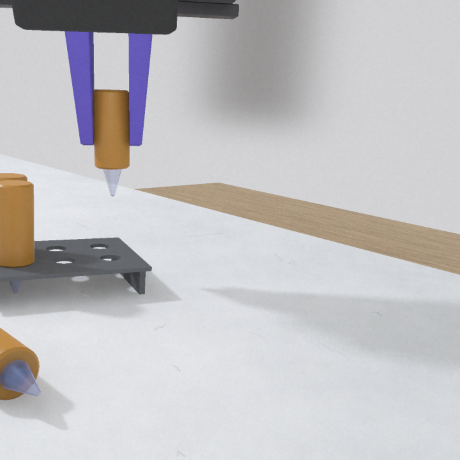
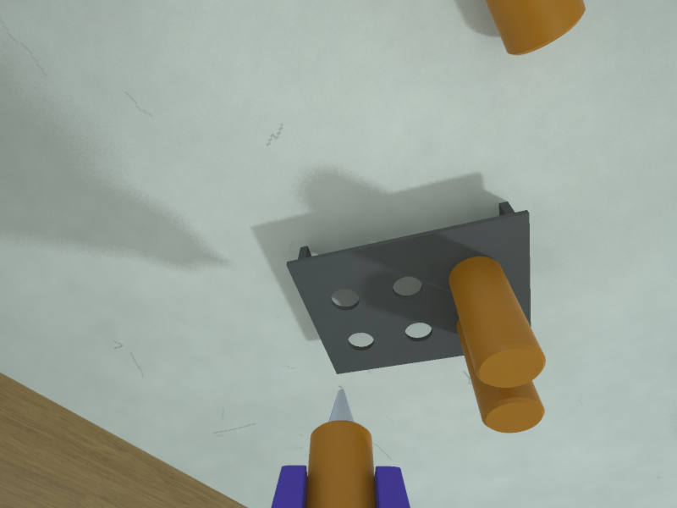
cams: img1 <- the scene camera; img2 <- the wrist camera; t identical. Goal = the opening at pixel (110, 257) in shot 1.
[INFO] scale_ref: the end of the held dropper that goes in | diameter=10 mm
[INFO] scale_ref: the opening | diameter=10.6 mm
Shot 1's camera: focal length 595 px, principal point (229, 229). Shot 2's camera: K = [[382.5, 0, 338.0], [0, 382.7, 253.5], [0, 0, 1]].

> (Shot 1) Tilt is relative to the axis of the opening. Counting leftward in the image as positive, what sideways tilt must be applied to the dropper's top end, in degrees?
-2°
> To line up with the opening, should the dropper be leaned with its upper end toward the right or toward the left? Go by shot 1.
Its upper end should be leaned toward the right.
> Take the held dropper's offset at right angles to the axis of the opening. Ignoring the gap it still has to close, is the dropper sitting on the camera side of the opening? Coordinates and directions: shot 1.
No
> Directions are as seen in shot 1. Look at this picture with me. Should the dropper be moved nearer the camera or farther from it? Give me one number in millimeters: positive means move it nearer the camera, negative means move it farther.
+12.6 mm
